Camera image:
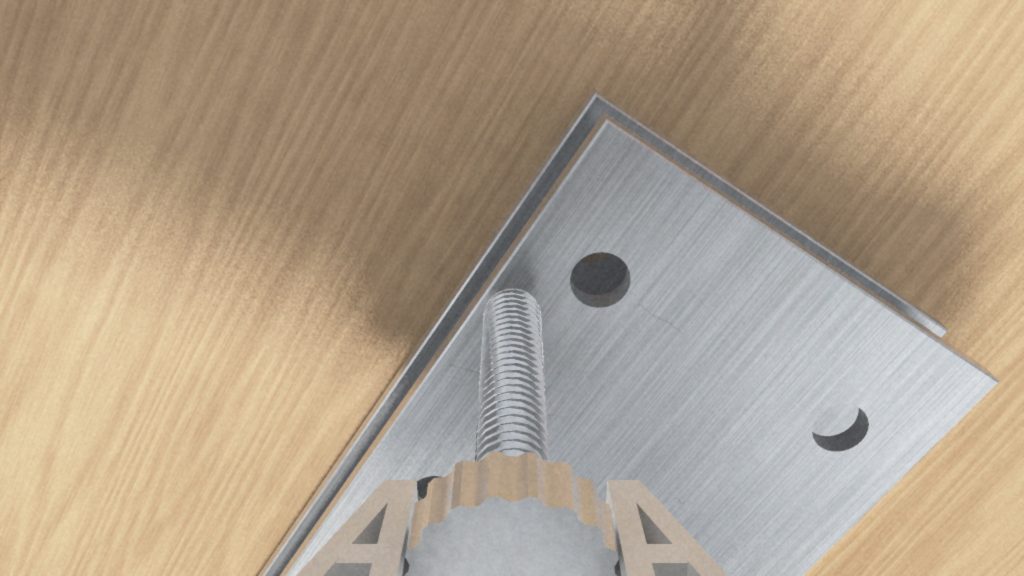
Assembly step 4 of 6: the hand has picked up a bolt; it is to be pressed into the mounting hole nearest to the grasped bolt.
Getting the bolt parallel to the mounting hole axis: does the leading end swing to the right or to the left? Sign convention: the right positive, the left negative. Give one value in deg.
0
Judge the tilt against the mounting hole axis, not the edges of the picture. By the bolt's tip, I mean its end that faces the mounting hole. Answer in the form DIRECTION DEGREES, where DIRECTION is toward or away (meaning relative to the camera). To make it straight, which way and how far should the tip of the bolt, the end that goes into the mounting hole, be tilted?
away 2
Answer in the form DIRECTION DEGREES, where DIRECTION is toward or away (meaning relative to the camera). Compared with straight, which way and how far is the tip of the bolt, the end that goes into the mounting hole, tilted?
toward 2
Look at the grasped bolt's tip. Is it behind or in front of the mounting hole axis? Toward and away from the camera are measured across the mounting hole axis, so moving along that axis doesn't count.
Behind
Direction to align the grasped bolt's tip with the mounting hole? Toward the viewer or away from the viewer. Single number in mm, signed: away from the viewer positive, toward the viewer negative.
-1.4
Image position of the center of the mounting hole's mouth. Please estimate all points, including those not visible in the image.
(600, 280)
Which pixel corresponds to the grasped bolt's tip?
(512, 312)
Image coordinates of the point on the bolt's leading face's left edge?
(484, 315)
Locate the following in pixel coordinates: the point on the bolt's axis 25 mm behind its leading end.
(512, 392)
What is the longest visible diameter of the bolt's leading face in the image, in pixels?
55
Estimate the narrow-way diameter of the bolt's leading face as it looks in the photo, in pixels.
49
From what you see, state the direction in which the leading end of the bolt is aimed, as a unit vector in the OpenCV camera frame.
[0.00, -0.45, 0.89]
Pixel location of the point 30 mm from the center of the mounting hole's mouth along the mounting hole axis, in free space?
(619, 362)
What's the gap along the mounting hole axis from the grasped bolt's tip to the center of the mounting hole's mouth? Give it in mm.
6.2 mm
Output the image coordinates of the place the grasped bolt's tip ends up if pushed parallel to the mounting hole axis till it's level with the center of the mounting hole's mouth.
(512, 297)
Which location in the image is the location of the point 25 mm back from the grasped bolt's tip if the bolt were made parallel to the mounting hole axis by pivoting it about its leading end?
(512, 386)
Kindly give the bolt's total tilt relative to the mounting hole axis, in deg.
3
